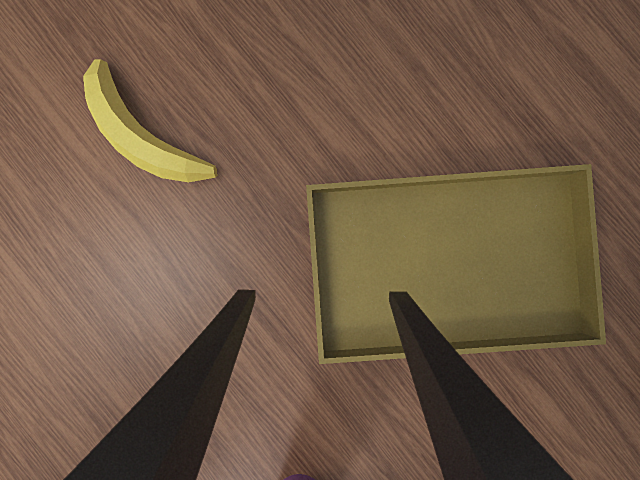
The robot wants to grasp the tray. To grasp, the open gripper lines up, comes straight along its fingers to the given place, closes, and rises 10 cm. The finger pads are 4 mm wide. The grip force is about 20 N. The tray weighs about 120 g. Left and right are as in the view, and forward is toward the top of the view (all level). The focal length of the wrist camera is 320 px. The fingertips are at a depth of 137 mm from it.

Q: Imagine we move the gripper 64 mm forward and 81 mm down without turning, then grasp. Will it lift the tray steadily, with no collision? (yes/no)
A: no

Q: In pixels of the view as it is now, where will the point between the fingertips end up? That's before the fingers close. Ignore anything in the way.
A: [322, 181]
